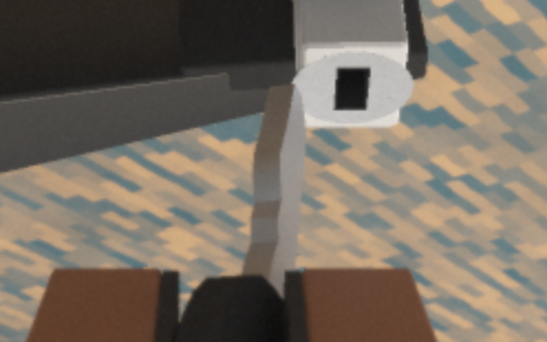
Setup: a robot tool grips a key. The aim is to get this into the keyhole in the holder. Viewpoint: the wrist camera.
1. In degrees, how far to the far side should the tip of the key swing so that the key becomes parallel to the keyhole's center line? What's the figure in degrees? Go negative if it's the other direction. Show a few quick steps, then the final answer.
If it were straight, the key would be seen about 55° from end-on
It's seen about 56° from end-on
Its back end leans 56 - 55 = 1° to the far side, so its tip points to the near side
Answer: +1
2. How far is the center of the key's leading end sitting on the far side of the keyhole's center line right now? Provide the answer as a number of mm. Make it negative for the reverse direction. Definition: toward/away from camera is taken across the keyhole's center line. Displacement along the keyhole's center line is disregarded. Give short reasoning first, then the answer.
Tip at [285, 91], keyhole at [351, 88]
Gap along the axis ≈ 2.3 mm
Pushed straight in, it lands at [284, 72]
Its miss has a component of 19.5 px to the near side
Scale that way ≈ 5.62 px/mm
Offset = 19.5 / 5.62 = 3.5 mm
Answer: -3.5
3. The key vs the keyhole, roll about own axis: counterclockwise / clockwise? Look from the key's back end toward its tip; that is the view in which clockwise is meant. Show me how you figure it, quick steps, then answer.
Across its tip, its midline runs from [272, 92] to [298, 89]
Matched to the keyhole, that would run from [271, 89] to [298, 92]
So it's rolled about 20° counterclockwise
Answer: Counterclockwise
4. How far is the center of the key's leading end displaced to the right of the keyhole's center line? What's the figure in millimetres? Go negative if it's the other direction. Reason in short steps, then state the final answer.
Tip at [285, 91], keyhole at [351, 88]
Gap along the axis ≈ 2.3 mm
Pushed straight in, it lands at [284, 72]
Its miss has a component of 66.1 px left
Scale that way ≈ 9.55 px/mm
Offset = 66.1 / 9.55 = 6.9 mm
Answer: -6.9
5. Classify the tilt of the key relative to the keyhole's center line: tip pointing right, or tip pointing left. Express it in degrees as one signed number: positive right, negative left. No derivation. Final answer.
+7
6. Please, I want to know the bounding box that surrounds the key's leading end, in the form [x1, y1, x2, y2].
[269, 83, 301, 98]
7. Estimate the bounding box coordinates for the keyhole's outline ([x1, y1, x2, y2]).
[333, 66, 371, 109]
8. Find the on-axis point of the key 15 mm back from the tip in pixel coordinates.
[271, 223]
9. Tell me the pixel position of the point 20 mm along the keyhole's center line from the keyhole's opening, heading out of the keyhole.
[367, 264]
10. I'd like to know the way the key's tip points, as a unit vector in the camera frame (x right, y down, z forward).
[0.11, -0.71, 0.70]
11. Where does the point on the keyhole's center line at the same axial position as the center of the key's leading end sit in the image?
[353, 106]
